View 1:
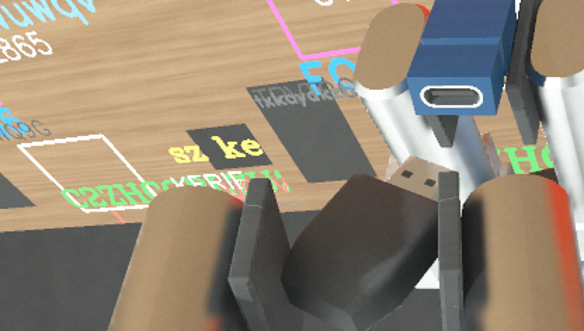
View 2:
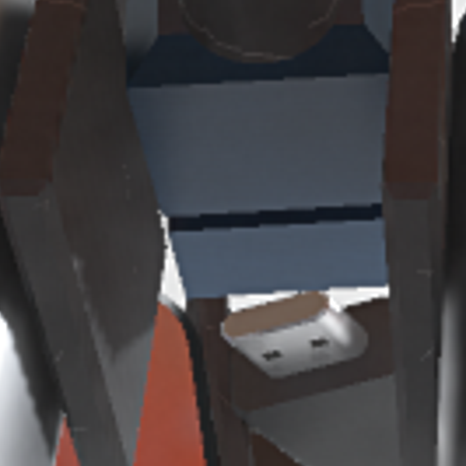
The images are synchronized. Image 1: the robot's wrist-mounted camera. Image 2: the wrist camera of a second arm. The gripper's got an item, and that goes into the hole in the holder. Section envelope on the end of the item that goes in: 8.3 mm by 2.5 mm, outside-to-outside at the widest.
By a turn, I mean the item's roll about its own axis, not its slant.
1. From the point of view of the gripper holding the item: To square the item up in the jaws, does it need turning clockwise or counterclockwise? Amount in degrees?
clockwise, 8°
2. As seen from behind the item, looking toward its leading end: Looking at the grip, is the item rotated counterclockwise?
yes
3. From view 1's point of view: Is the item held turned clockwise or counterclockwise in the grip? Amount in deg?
counterclockwise, 8°
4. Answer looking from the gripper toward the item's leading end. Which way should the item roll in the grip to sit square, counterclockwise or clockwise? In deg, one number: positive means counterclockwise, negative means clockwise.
-8
